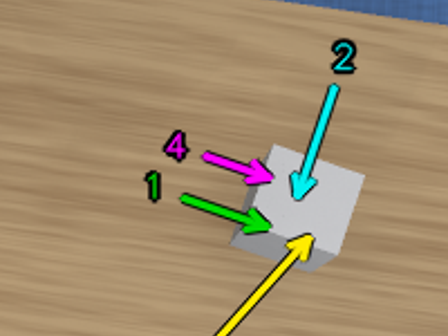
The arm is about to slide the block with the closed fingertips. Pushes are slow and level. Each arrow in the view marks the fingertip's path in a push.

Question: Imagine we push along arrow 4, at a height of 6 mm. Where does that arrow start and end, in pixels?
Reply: From (206, 156) to (268, 177)

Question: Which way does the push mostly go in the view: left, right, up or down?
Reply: right

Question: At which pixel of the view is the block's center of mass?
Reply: (293, 212)

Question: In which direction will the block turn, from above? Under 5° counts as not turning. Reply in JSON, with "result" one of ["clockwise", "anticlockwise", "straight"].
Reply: {"result": "clockwise"}
